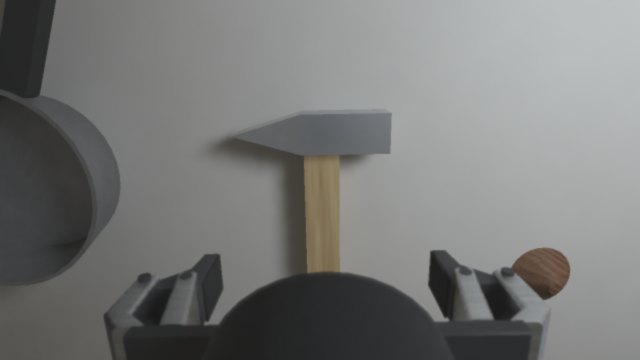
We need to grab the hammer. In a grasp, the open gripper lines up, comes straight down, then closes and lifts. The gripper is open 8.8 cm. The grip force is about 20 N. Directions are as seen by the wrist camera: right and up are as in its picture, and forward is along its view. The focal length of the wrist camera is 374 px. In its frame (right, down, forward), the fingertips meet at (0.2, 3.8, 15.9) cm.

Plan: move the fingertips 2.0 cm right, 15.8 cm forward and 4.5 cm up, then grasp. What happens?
It swings in the fingers, since they grip too far from its center of mass.
